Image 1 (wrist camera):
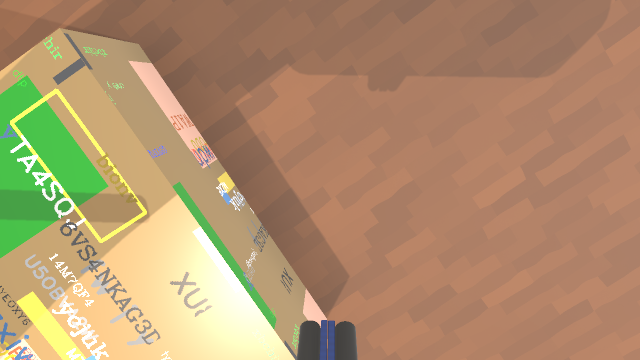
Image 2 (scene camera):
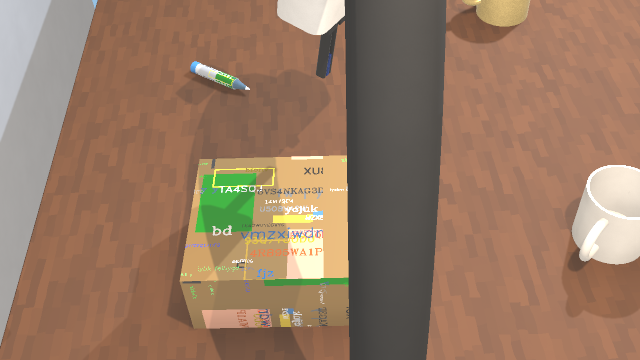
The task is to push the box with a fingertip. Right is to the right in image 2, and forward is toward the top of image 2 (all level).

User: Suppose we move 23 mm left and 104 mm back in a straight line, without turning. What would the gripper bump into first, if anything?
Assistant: Nothing
